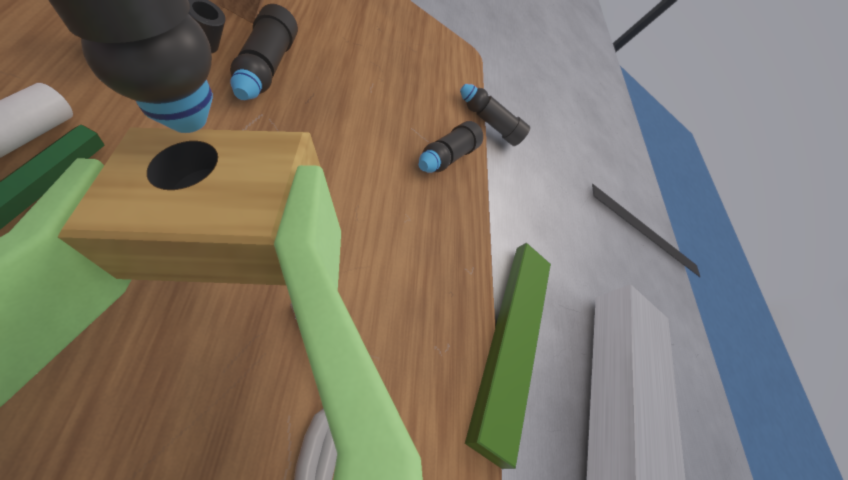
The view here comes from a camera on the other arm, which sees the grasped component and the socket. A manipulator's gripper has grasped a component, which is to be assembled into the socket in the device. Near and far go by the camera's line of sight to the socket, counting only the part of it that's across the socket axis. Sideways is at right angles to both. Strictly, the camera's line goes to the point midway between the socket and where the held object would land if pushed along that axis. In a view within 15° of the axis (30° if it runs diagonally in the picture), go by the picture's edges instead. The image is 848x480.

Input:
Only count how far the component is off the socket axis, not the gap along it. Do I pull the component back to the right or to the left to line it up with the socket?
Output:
left
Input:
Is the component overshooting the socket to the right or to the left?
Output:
right
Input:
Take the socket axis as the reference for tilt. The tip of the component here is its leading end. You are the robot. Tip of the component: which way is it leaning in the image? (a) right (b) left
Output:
b
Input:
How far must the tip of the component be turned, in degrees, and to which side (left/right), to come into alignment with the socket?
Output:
3 degrees, right
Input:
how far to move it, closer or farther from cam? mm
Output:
closer, 2 mm
